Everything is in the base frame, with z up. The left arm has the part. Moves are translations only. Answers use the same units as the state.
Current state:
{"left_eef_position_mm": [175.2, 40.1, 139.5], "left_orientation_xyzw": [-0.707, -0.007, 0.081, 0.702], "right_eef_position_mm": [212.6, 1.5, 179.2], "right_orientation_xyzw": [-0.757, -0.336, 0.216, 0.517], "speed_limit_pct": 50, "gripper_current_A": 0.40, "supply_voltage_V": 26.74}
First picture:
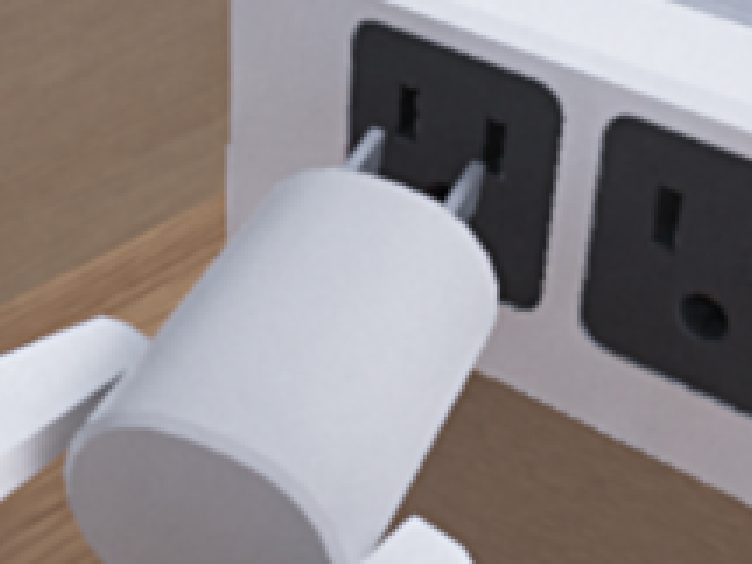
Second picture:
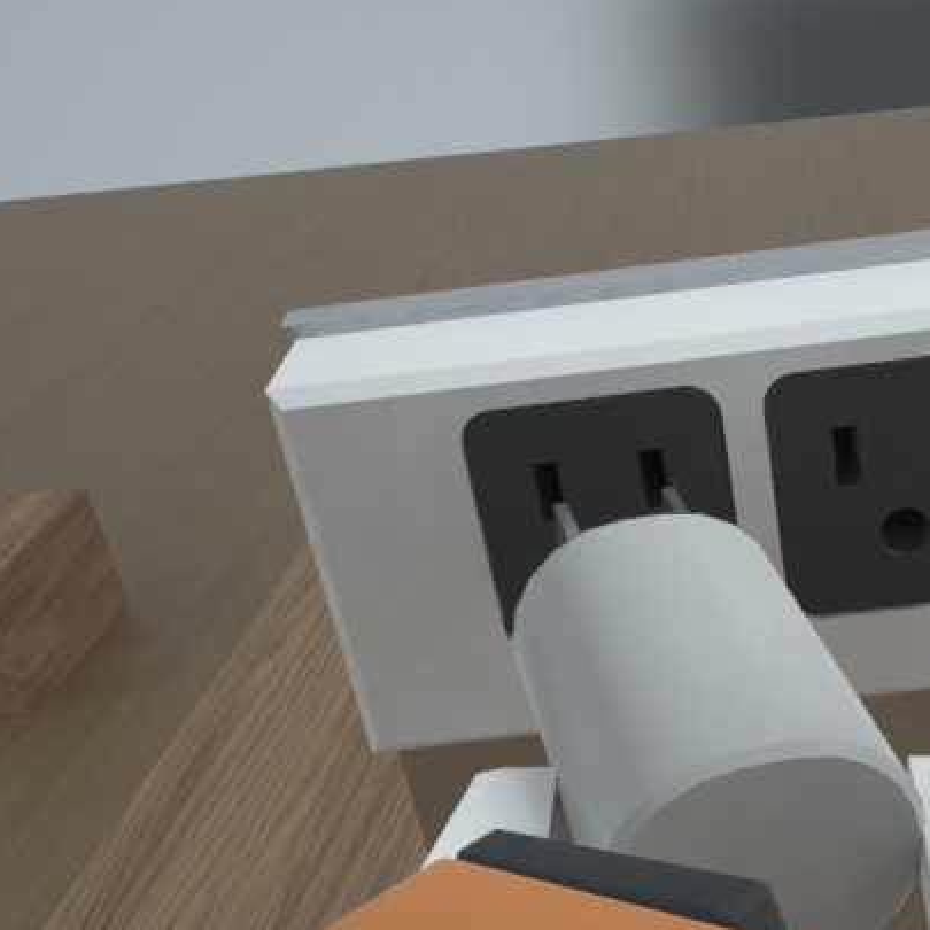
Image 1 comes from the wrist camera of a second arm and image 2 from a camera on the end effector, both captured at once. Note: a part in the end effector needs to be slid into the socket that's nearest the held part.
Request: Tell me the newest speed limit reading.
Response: 50%
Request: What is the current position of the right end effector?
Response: [212.6, 1.5, 179.2]
